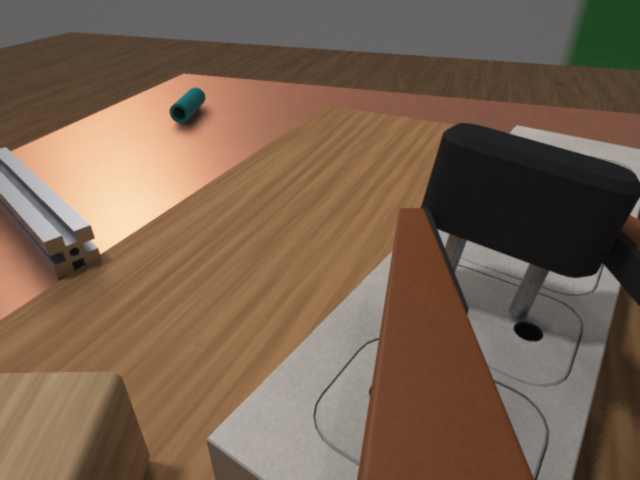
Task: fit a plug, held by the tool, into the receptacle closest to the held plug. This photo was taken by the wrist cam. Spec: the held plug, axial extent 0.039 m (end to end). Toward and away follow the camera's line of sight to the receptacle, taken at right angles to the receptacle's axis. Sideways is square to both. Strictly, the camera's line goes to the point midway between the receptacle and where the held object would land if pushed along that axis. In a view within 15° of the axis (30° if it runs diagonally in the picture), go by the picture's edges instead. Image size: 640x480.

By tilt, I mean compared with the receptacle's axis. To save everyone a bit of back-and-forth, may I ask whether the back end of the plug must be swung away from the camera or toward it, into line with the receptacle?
Toward

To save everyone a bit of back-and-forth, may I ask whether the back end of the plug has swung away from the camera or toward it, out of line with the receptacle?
Away

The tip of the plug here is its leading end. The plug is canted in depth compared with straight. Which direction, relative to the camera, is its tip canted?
Toward the camera

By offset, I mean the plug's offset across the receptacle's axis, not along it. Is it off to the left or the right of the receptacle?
left

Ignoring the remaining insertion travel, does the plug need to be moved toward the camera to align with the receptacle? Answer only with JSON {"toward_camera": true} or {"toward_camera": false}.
{"toward_camera": true}

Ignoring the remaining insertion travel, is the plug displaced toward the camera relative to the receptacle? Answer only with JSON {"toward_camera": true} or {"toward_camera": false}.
{"toward_camera": false}

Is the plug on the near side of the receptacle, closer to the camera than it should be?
No

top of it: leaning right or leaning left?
right

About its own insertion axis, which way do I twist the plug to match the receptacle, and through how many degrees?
Clockwise, through 6 degrees.

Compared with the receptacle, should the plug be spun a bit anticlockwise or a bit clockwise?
clockwise

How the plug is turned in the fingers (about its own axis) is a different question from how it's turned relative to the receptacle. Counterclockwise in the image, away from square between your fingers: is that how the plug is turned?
No
